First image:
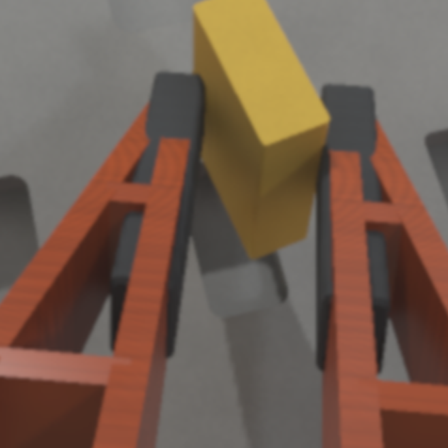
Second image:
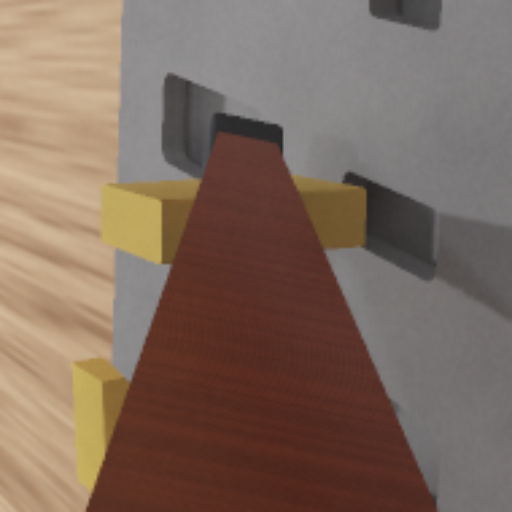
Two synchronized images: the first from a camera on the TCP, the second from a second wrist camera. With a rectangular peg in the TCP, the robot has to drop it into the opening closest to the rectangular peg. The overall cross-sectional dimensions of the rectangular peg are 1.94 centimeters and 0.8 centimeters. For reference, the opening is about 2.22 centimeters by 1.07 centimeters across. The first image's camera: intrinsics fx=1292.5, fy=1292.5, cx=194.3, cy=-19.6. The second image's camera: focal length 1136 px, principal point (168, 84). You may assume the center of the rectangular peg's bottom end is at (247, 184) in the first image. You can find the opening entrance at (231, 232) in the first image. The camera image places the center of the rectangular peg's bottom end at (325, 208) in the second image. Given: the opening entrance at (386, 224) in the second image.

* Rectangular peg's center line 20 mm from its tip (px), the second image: (200, 217)
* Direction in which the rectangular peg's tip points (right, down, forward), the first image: [-0.01, 0.57, 0.82]
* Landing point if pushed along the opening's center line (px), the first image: (247, 212)
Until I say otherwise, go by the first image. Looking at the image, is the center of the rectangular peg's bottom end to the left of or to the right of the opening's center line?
Right
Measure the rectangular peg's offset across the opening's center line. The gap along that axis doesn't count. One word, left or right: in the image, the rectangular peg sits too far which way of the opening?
right
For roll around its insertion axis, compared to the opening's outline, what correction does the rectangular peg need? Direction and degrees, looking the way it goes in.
Clockwise 10°
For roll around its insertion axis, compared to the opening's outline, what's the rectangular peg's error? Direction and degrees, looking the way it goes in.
Counterclockwise 10°
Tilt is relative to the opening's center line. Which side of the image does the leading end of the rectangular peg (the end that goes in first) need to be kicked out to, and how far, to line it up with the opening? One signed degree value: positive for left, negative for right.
-2°
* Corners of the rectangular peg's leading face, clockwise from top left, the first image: (190, 133), (245, 113), (308, 237), (250, 260)
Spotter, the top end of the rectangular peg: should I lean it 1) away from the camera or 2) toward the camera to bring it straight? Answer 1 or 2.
2
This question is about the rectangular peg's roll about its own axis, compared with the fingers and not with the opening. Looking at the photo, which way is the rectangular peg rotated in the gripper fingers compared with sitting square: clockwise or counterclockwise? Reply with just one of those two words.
counterclockwise
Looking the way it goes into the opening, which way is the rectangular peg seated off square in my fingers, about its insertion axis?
Counterclockwise
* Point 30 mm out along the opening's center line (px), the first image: (230, 134)
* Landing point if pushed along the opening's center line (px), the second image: (378, 201)
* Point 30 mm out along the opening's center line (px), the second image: (205, 250)
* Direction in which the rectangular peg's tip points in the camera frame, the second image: [0.90, -0.01, 0.44]
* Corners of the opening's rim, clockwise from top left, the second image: (343, 168), (440, 211), (434, 285), (339, 235)
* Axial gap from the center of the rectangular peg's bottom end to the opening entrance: 9.4 mm
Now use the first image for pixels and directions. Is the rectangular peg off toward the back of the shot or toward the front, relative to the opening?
Toward the back
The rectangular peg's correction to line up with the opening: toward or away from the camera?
Toward
